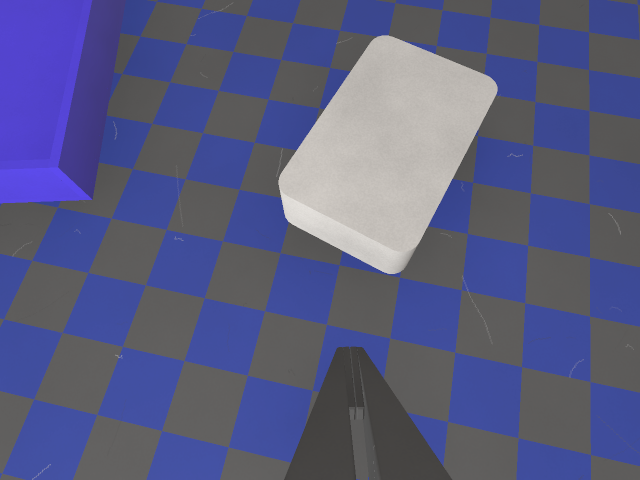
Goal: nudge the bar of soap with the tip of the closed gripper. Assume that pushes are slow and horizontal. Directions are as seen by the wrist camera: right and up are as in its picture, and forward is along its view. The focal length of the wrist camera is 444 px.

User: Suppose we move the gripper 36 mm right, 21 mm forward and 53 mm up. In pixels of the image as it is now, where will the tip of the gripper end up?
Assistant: (431, 213)

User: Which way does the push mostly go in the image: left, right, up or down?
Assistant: up

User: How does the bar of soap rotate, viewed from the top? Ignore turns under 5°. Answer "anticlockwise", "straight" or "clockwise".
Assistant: anticlockwise
